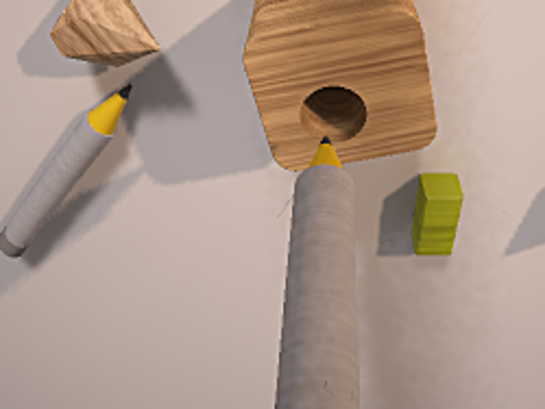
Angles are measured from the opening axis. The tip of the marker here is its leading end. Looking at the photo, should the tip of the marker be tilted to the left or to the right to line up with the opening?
To the left.

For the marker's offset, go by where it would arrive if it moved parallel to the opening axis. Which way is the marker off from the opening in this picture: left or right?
left

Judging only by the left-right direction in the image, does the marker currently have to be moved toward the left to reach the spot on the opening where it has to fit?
No

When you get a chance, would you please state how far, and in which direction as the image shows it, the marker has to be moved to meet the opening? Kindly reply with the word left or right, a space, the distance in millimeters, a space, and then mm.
right 2 mm
